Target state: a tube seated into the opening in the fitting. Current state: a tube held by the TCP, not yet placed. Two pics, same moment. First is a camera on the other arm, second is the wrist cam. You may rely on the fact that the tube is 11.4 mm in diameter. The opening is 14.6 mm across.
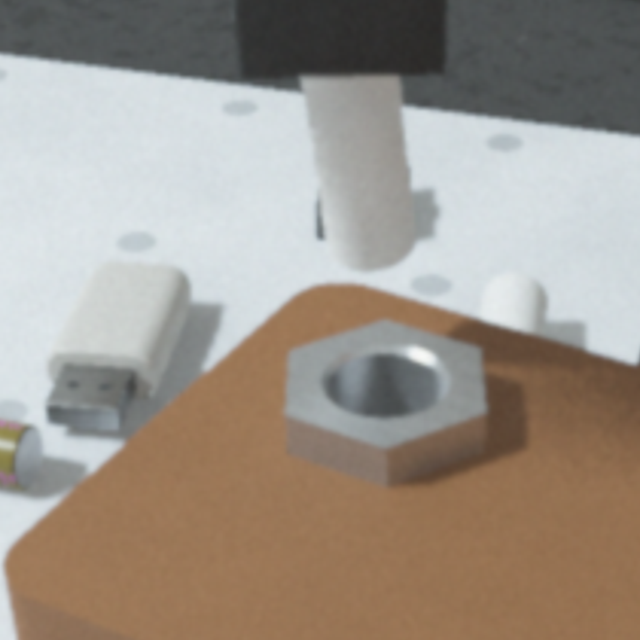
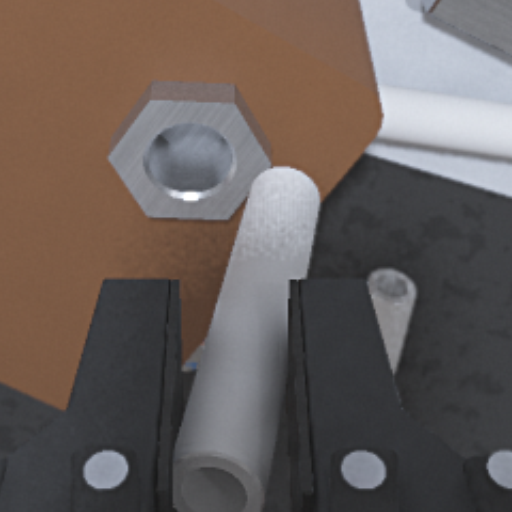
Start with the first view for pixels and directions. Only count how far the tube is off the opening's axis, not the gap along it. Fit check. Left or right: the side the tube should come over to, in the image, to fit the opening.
Right
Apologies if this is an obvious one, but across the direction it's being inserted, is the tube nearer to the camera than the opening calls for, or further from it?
further
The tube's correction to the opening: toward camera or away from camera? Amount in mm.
Toward camera, 16 mm.
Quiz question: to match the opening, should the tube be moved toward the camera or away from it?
Toward it
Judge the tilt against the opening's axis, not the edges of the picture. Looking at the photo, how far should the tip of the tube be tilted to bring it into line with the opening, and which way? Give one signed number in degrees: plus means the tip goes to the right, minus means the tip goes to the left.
-5°
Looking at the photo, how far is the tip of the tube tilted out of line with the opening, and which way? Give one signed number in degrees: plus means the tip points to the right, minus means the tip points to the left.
5°
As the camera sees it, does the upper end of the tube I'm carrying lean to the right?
No
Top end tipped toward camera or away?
toward
